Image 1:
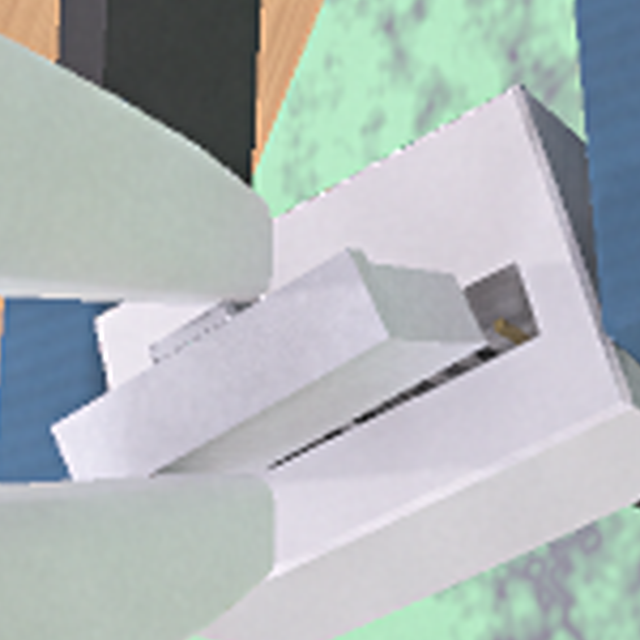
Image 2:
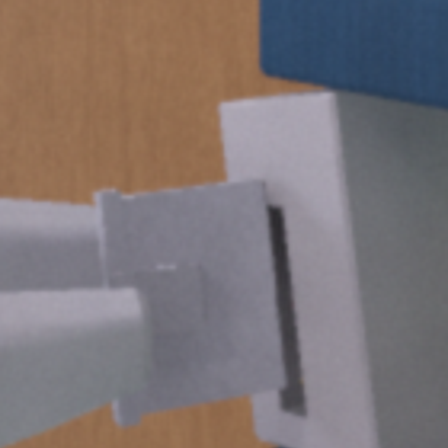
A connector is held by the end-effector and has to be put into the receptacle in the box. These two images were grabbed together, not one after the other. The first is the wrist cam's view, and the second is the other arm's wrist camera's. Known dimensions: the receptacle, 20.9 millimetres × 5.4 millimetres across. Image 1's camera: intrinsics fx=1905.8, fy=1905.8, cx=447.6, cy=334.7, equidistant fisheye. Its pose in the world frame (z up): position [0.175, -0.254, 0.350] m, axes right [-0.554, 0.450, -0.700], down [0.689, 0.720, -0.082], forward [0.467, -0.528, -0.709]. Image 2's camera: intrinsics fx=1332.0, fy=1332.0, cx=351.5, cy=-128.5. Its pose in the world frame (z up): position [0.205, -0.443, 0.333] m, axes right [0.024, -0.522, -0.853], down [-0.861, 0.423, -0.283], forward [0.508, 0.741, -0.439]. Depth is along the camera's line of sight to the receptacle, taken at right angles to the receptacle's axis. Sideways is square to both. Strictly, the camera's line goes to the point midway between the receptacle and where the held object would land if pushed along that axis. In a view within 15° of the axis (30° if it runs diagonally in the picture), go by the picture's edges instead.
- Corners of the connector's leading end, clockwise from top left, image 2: (254, 178), (265, 178), (287, 387), (276, 380)
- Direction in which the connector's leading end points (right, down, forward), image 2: [0.95, -0.06, 0.30]

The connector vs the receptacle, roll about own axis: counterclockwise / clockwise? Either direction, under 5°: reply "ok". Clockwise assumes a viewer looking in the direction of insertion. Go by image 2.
ok

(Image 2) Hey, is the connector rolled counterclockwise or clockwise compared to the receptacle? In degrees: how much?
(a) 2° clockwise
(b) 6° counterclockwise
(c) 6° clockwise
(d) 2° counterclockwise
d
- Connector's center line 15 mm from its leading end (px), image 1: (226, 384)
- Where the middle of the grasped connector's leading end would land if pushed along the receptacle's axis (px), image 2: (278, 277)

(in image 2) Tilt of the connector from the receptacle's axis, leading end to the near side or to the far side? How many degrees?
Near side, 15°
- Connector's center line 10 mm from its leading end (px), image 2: (174, 295)
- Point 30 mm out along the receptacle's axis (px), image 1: (103, 217)
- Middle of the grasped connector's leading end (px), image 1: (341, 383)

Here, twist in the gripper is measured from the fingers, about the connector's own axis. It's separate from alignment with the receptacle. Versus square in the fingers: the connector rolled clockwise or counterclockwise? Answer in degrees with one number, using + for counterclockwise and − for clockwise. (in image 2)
26
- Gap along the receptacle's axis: 1.0 mm
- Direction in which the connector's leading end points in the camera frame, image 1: [0.39, 0.02, 0.92]
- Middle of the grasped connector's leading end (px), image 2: (270, 279)
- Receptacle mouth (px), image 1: (388, 368)
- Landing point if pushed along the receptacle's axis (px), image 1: (348, 387)
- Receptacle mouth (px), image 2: (281, 308)

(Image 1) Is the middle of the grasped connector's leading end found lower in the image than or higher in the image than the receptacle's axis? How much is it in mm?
Lower, 2.3 mm

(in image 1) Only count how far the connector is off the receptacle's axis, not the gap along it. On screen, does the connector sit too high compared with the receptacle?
No
